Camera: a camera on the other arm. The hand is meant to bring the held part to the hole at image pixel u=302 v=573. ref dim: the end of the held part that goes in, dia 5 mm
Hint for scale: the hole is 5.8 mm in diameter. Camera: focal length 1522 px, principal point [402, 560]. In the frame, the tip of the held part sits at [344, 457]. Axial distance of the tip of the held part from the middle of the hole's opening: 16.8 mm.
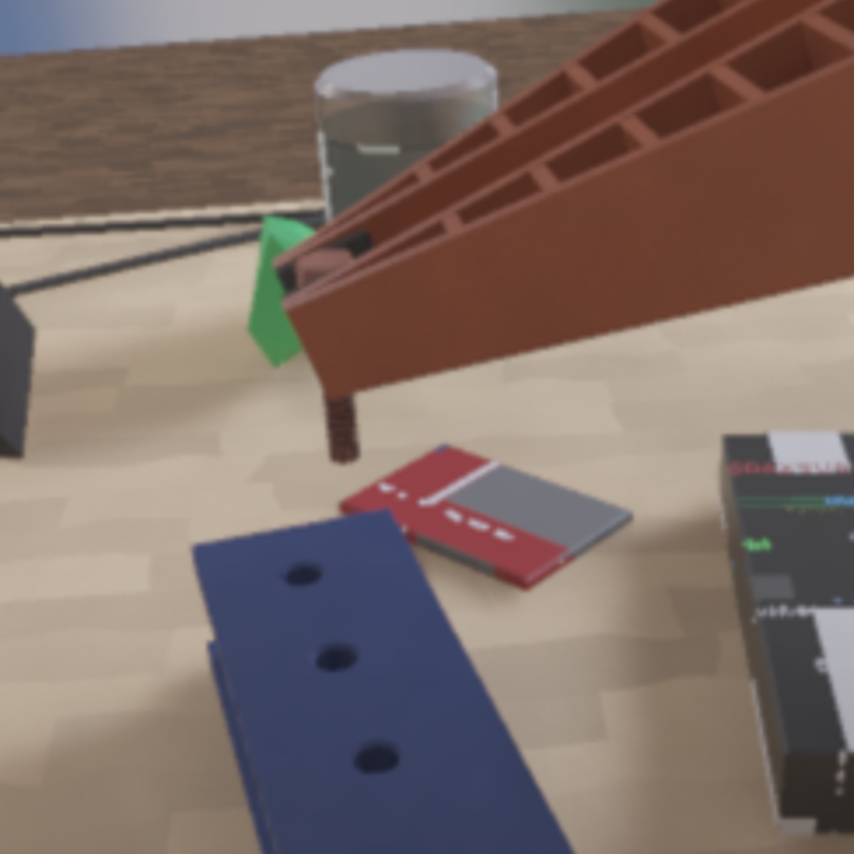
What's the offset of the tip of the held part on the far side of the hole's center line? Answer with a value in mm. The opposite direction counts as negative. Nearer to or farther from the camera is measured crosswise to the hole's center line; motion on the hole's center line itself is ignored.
4
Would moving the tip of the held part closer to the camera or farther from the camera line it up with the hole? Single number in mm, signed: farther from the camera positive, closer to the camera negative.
-4
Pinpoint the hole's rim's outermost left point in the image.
[283, 575]
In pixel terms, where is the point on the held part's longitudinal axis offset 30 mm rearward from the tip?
[326, 266]
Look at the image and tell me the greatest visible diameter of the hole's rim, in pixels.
38 px
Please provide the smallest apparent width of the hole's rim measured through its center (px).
20 px
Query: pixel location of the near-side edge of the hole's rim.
[302, 583]
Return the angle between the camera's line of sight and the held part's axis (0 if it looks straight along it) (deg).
63°
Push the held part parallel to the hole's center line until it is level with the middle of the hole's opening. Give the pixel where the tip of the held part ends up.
[353, 554]
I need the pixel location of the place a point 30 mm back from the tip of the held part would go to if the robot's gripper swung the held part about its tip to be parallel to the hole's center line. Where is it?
[326, 266]
